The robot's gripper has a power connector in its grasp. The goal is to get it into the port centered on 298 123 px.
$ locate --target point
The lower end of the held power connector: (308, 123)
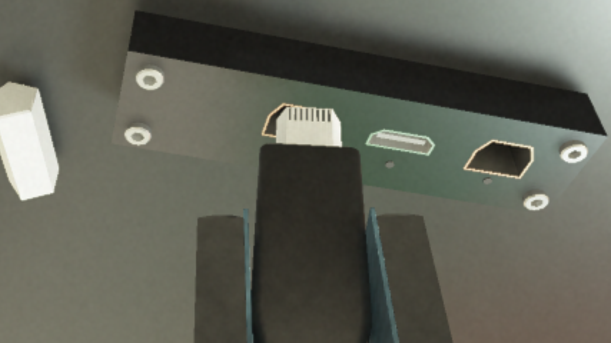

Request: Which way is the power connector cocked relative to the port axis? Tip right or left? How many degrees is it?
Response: Right, 3.1°
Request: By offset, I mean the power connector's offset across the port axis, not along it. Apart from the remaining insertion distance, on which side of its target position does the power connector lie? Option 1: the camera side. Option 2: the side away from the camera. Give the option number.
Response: 1
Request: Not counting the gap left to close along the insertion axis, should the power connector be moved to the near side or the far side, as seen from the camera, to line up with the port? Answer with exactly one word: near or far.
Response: far
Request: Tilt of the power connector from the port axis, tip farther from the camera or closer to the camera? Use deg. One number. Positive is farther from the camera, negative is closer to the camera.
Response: 1.3
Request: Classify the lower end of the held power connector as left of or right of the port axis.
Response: Right
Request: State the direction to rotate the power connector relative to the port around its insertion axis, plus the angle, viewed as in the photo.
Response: clockwise, 13.1°
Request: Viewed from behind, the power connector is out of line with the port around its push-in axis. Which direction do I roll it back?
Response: Clockwise
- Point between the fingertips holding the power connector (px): (305, 247)
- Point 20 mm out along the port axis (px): (303, 195)
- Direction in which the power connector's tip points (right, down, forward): [0.09, -0.65, 0.76]
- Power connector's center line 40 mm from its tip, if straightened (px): (322, 299)
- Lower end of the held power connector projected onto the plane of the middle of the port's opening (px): (305, 90)
